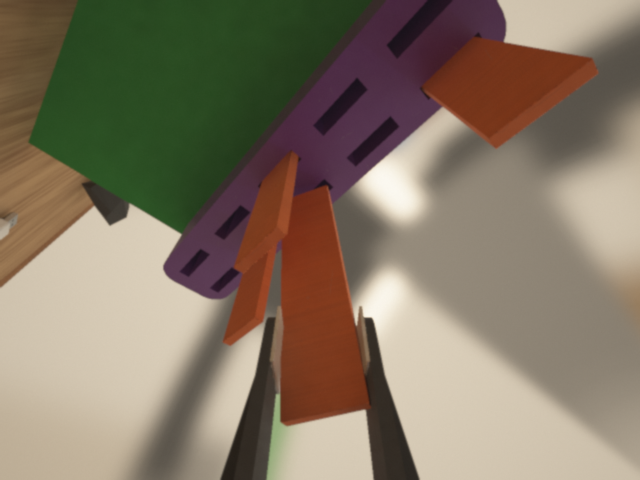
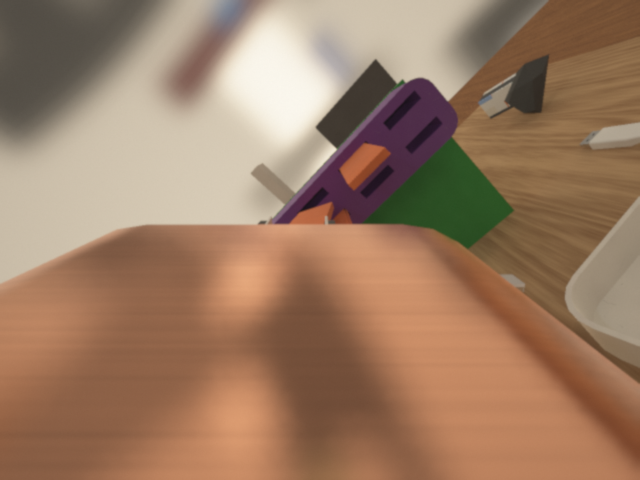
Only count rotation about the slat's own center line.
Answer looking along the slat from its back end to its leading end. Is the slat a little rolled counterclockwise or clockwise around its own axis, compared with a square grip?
Counterclockwise
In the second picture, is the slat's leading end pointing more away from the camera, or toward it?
Away
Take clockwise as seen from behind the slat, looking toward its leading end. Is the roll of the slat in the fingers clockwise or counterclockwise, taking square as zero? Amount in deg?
19° counterclockwise
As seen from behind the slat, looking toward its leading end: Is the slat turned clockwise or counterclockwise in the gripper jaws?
Counterclockwise
